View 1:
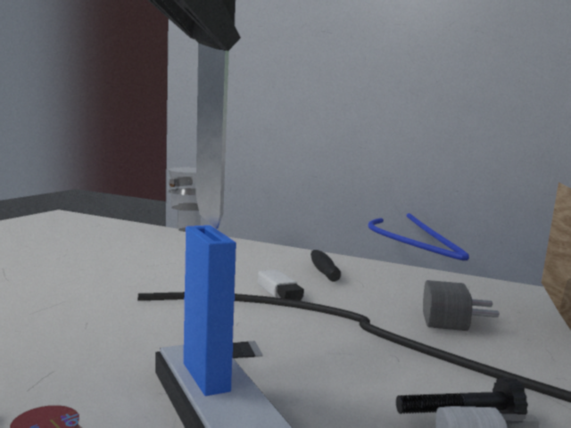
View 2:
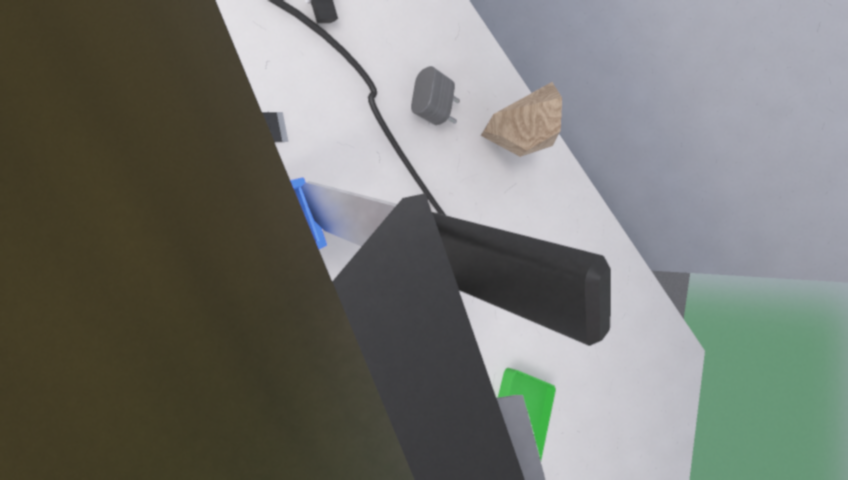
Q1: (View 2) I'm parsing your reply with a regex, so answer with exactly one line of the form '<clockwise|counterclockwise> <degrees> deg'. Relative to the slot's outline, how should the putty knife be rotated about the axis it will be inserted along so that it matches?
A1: clockwise 7.9 deg

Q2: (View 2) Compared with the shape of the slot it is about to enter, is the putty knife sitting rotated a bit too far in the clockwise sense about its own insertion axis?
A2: No

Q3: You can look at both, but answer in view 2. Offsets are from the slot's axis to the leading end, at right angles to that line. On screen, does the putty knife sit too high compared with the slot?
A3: Yes

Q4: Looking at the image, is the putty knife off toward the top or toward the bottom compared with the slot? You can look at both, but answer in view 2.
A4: It's off toward the top of the image.

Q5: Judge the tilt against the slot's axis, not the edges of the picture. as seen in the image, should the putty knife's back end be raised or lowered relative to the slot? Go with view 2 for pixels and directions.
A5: it should be raised.
